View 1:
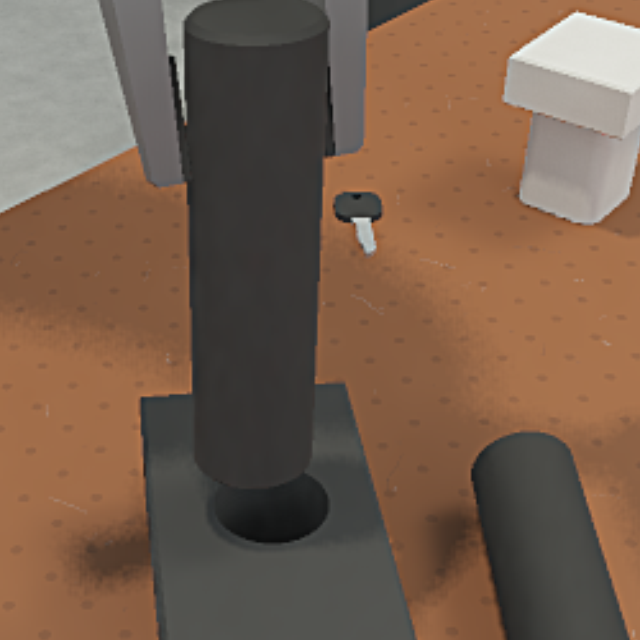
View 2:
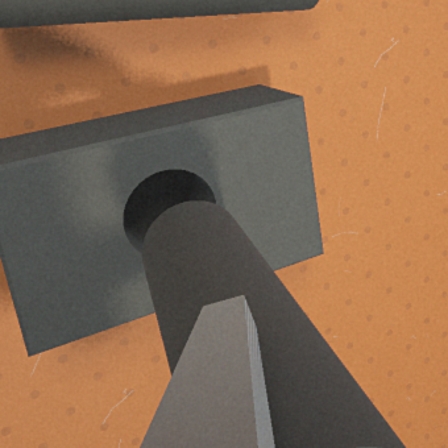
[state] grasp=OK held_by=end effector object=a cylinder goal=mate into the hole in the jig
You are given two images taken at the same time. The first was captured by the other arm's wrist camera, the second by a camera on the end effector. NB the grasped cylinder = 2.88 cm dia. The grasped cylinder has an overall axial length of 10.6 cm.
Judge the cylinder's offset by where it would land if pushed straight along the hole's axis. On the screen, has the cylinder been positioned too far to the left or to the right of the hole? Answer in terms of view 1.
It has been positioned too far to the left.
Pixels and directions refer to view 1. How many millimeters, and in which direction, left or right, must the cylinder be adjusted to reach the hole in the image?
5 mm, right
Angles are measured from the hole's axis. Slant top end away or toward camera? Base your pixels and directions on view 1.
toward
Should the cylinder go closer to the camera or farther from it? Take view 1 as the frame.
Farther
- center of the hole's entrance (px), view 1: (271, 503)
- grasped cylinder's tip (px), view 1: (252, 458)
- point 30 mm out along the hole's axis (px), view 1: (273, 410)
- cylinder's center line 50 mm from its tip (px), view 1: (254, 272)
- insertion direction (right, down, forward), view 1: [0.04, 0.73, 0.68]
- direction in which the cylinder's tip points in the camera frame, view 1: [0.03, 0.80, 0.61]
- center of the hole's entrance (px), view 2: (171, 215)
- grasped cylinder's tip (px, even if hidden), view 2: (192, 247)
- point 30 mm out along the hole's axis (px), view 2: (199, 248)
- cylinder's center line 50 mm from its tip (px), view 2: (234, 333)
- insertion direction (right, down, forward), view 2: [-0.44, -0.17, 0.88]
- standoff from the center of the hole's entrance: 17 mm
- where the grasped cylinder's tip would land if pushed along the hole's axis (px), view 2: (177, 228)
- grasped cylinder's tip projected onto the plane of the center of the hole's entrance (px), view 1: (252, 507)
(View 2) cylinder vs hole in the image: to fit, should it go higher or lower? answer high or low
high
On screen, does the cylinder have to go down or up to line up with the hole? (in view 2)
Up
